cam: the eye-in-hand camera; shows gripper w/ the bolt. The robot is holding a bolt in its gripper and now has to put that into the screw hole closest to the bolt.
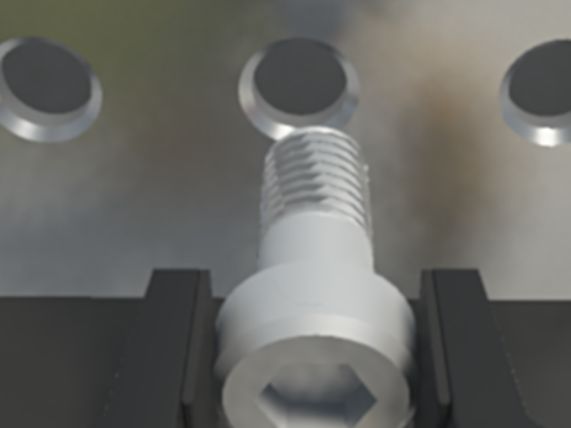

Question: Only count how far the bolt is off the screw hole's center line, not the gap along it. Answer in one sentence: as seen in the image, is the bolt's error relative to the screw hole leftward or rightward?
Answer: Its error is rightward.

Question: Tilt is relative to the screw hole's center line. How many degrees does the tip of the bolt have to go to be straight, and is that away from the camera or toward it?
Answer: 3°, away from the camera

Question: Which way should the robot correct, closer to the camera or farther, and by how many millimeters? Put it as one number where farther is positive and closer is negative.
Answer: +1.7 mm

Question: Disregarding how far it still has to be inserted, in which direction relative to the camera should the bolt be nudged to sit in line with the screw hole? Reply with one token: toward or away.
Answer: away
